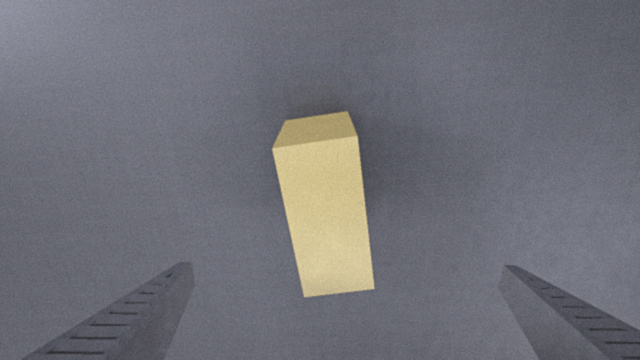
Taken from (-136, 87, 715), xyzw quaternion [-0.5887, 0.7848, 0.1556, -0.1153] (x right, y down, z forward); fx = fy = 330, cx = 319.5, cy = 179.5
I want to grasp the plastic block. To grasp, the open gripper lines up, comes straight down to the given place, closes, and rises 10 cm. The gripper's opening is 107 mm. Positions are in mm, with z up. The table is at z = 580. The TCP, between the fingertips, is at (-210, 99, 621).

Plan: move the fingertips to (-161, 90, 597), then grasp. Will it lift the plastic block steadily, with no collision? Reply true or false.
true

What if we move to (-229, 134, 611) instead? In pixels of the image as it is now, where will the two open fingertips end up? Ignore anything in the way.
(144, 313) and (405, 315)
